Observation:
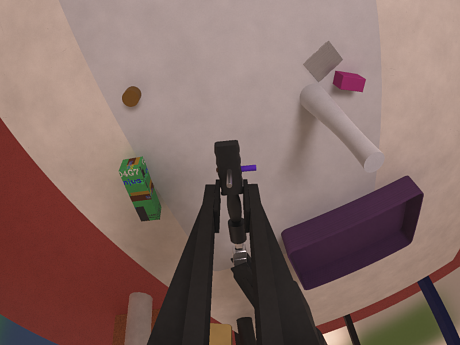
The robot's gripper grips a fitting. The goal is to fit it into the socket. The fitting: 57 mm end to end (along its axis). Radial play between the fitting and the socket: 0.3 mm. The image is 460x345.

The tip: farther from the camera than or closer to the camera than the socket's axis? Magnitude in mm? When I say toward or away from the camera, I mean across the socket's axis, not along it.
20.9 mm closer
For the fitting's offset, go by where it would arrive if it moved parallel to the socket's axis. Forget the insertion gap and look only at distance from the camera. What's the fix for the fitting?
Move it away from the camera.
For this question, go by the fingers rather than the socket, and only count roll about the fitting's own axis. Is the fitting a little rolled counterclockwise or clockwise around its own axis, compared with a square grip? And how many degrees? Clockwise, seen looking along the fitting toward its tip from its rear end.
Hard to tell from this view: somewhere between 34° clockwise and 13° counterclockwise. I'd look again from closer, or from another side.
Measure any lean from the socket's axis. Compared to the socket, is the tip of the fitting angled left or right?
Right.
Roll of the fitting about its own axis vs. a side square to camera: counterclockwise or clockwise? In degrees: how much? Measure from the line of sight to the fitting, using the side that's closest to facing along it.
Unclear from this view: probably between 11° clockwise and 36° counterclockwise. I'd look again from closer, or from another side.
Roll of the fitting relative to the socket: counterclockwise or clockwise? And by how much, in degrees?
Unclear from this view: somewhere between 26° clockwise and 21° counterclockwise. I'd look again from closer, or from another side.
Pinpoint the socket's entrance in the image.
(238, 248)
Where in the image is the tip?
(239, 247)
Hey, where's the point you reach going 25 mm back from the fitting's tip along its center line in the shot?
(234, 210)
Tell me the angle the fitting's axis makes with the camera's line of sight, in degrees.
41
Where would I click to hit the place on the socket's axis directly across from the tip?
(237, 218)
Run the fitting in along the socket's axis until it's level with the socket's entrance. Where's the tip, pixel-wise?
(241, 275)
